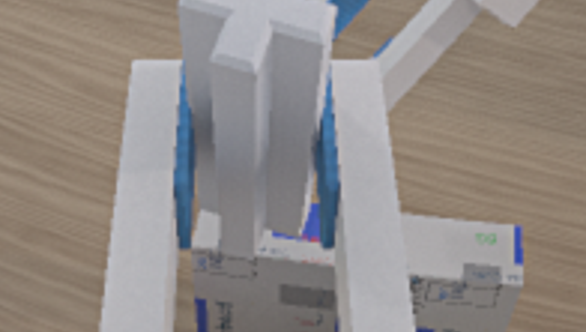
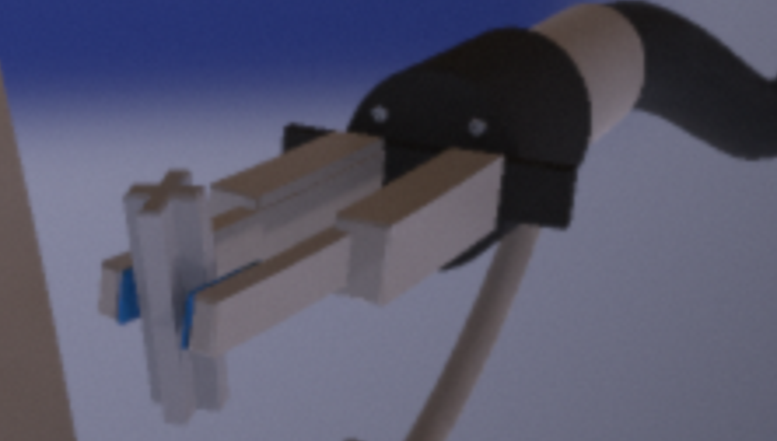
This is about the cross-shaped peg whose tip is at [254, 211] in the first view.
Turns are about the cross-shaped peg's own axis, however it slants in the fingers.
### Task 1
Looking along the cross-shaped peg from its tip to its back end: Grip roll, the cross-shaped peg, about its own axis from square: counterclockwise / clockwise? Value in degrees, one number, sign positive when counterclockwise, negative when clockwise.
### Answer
18
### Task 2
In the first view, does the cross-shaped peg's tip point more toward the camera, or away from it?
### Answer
Away
